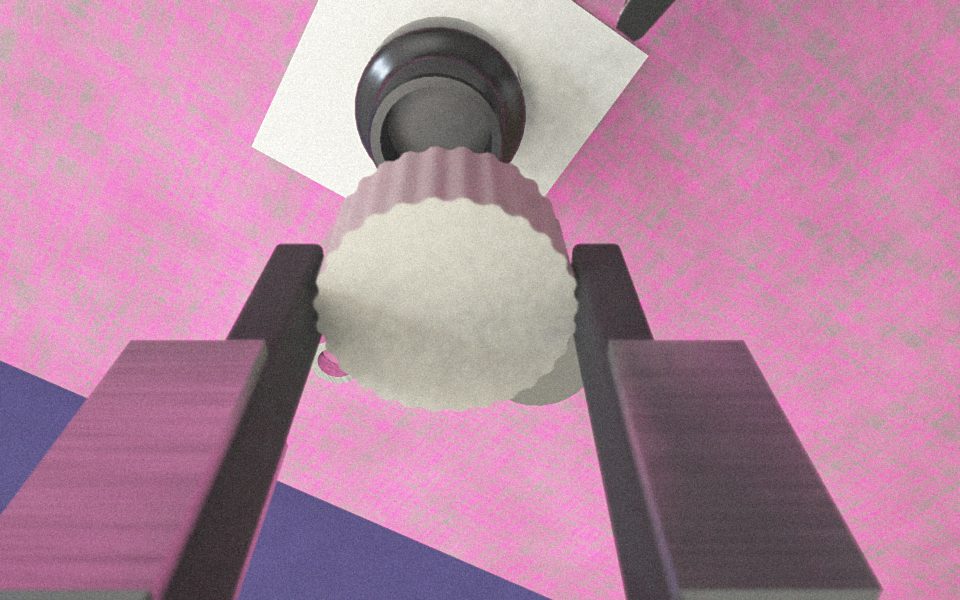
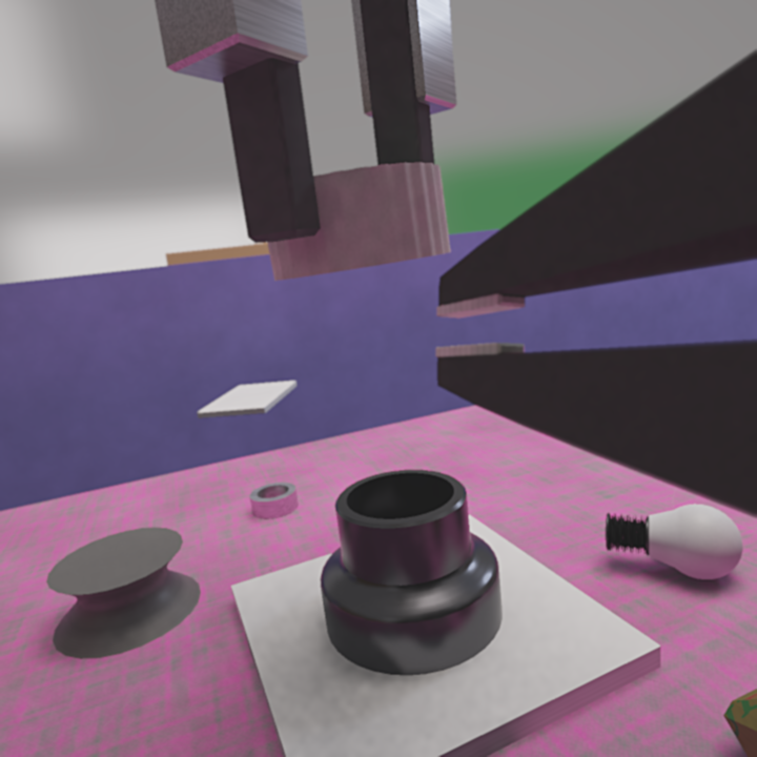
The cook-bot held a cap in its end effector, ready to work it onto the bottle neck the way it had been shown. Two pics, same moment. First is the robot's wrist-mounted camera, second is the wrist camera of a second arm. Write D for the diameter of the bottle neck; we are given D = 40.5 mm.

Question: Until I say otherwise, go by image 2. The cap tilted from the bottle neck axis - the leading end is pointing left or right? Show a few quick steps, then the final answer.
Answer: Leading end at [362, 266]
20 mm back along its center line: [350, 189]
If it were straight, that would be at [353, 189]
The difference has a component of 3.2 px left
At about 3.81 px/mm, that's 3.2 / 3.81 = 0.8 mm
Its back end leans asin(0.8 / 20) = 2° that way, so its leading end points right
Final answer: Right
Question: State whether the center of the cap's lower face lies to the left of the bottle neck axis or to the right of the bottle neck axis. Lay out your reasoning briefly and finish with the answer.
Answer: Leading end at [362, 266], bottle neck at [400, 493]
Gap along the axis ≈ 69.3 mm
Pushed straight on, it lands at [390, 503]
Its miss has a component of 10.1 px left
Scale that way ≈ 3.32 px/mm
Offset = 10.1 / 3.32 = 3.0 mm
Final answer: Left
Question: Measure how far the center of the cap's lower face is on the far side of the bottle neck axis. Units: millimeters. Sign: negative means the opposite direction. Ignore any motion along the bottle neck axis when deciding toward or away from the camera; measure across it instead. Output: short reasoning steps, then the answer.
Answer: Image 2: leading end at [362, 266], bottle neck at [400, 493]
Image 1: leading end at [448, 255], bottle neck at [436, 143]
Let g be the gap along the axis, d the offset away from image 2's camera, and s the offset to the right in image 2
s ≈ -3.0 mm
In image 2 it looks 61.0 mm out along the axis: 0.91 g + 0.41 d = 61.0
In image 1 it looks 6.2 mm across the axis (right is positive): -0.69 d - 0.72 s = 6.2
Solving: g = 69.7 mm, d = -5.9 mm
Final answer: -5.9
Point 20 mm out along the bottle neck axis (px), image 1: [432, 169]
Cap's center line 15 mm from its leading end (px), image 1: [447, 296]
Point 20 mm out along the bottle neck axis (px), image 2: [392, 431]
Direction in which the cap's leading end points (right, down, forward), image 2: [0.16, 0.96, 0.22]
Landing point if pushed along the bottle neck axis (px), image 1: [457, 140]
